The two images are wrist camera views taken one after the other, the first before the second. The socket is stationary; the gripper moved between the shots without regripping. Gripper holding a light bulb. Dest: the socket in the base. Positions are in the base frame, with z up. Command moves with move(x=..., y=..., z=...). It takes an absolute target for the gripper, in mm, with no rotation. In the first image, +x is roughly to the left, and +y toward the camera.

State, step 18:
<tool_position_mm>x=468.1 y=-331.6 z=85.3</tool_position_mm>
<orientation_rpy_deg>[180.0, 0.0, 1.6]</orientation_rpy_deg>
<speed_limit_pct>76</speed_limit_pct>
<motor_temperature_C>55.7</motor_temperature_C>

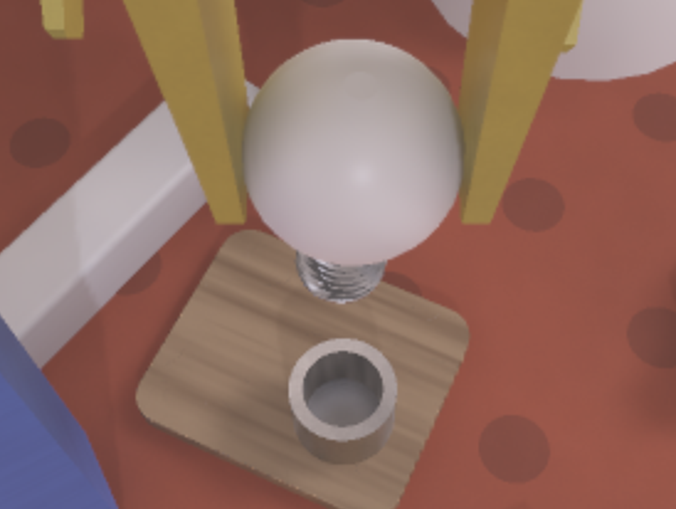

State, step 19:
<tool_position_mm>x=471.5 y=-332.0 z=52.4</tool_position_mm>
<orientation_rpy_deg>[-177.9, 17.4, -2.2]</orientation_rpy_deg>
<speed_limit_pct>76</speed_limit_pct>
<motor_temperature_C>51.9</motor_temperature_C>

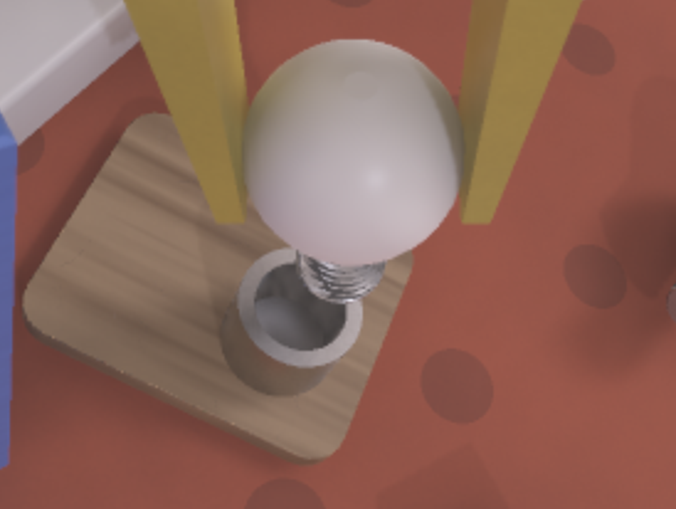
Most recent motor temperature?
51.9 C
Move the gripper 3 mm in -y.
move(x=471.5, y=-335.0, z=52.4)
